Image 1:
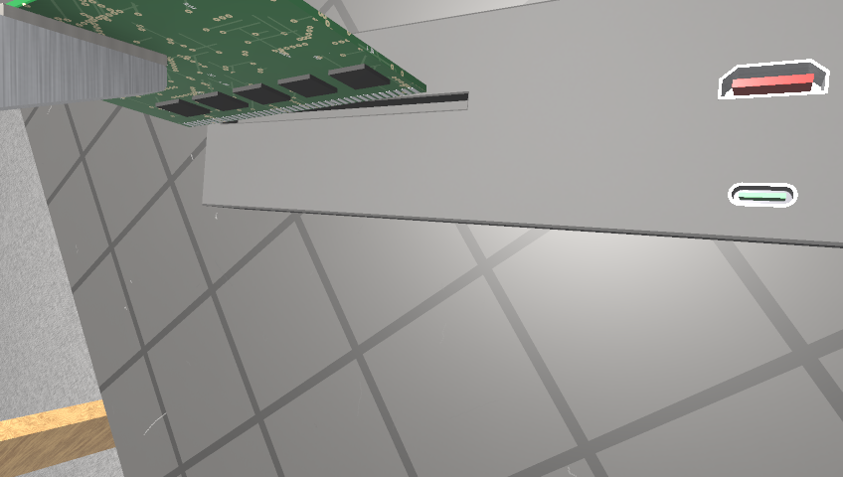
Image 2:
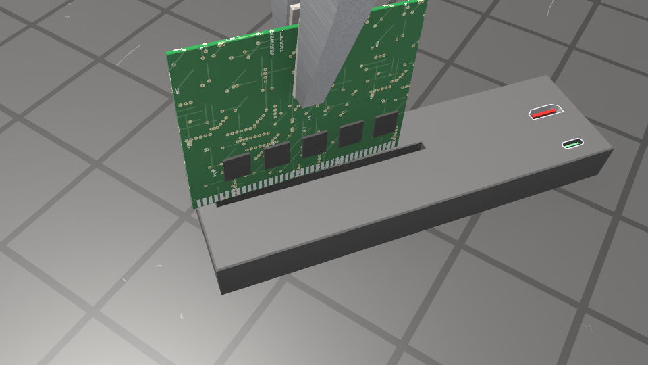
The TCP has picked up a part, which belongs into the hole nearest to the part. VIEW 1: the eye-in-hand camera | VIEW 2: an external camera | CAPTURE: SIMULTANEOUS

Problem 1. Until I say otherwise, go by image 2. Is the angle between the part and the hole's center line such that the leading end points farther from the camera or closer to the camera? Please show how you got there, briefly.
If it were straight, the part would be seen about 39° from end-on
It's seen about 43° from end-on
Its rear end leans 43 - 39 = 4° farther from the camera, so its leading end points closer to the camera
=> closer
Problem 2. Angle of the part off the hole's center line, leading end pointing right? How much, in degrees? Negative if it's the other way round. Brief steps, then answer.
Leading end at (300, 174)
20 mm back along its center line: (302, 134)
If it were straight, that would be at (300, 137)
The difference has a component of 1.3 px right
At about 2.98 px/mm, that's 1.3 / 2.98 = 0.4 mm
Its rear end leans asin(0.4 / 20) = 1° that way, so its leading end points left
=> -1
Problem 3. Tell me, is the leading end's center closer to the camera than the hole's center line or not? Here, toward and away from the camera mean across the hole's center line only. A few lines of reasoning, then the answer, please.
Image 2: leading end at (300, 174), hole at (325, 172)
Image 1: leading end at (292, 109), hole at (325, 110)
Let g be the gap along the axis, d the offset away from image 2's camera, and s the offset to the right in image 2
s ≈ -8.8 mm
In image 2 it looks -1.2 mm out along the axis: 0.63 g + 0.78 d + 0.03 s = -1.2
In image 1 it looks 2.3 mm across the axis (down is positive): -1.0 d + 0.09 s = 2.3
Solving: g = 2.3 mm, d = -3.1 mm
=> yes
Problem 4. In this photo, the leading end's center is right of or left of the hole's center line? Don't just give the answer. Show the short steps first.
Leading end at (300, 174), hole at (325, 172)
Gap along the axis ≈ 2.3 mm
Pushed straight in, it lands at (300, 178)
Its miss has a component of 24.0 px left
Scale that way ≈ 2.73 px/mm
Offset = 24.0 / 2.73 = 8.8 mm
=> left
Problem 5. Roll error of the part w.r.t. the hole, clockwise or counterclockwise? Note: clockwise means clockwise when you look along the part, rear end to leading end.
counterclockwise
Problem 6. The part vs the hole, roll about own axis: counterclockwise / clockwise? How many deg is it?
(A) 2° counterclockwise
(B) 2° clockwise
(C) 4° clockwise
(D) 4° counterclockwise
D
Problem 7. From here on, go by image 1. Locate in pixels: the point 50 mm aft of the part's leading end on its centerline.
(103, 29)
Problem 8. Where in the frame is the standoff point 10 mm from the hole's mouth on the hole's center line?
(296, 101)
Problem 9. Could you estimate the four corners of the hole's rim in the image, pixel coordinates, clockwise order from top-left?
(222, 112), (466, 92), (465, 108), (221, 123)
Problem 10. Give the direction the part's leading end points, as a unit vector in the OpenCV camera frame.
[0.49, 0.09, 0.87]
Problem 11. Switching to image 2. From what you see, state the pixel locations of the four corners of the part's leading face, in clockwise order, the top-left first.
(197, 204), (390, 145), (393, 148), (198, 208)
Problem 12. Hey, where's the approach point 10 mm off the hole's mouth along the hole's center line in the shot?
(326, 154)
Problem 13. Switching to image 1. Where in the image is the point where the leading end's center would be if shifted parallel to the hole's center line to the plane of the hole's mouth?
(298, 111)
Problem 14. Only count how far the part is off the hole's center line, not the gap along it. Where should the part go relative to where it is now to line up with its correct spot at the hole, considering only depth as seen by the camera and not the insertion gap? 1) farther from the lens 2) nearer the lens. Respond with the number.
2
